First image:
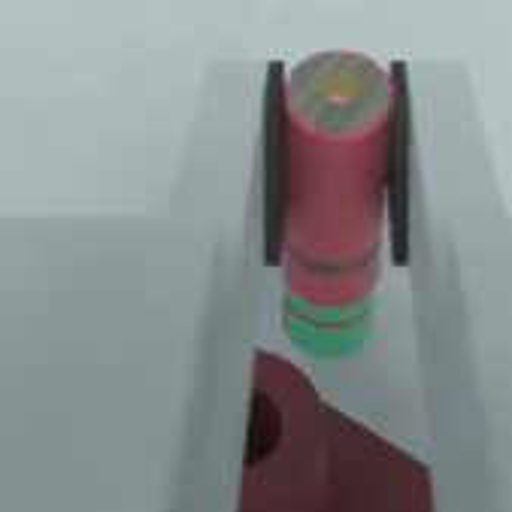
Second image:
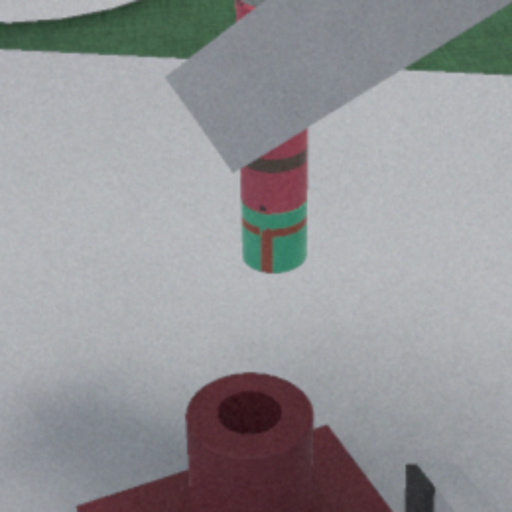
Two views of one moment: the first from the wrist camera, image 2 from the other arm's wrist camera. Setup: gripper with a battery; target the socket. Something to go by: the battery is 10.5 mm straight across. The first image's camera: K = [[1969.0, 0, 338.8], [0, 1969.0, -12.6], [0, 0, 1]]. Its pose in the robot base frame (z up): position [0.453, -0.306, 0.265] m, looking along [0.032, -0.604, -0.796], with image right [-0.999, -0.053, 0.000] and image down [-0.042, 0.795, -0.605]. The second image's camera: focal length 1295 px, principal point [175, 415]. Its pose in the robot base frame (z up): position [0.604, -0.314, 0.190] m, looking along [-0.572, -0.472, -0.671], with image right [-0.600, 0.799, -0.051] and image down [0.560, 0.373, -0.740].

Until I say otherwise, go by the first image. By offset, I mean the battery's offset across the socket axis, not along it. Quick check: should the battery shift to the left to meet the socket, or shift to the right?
It should shift to the left.
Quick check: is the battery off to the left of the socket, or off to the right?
It's off to the right.
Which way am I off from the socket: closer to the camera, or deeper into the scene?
Deeper into the scene.
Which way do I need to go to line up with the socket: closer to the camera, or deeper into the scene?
Closer to the camera.
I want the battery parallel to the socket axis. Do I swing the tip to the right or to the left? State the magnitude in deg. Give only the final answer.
2° right
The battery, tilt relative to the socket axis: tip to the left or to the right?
Left
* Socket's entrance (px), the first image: [237, 426]
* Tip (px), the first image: [329, 318]
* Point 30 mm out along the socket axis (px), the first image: [225, 309]
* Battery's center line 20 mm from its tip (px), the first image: [333, 225]
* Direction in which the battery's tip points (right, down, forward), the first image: [-0.03, 0.62, 0.78]
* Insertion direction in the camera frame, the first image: [0.00, 0.60, 0.80]
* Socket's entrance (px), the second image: [249, 412]
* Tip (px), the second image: [274, 257]
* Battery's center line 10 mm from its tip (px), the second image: [274, 203]
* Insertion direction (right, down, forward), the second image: [0.05, 0.74, 0.67]
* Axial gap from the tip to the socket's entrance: 24.4 mm
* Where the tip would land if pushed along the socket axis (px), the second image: [274, 371]
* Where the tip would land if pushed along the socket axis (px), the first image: [330, 412]
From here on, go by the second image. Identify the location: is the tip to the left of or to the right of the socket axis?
Right
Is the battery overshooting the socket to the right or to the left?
right
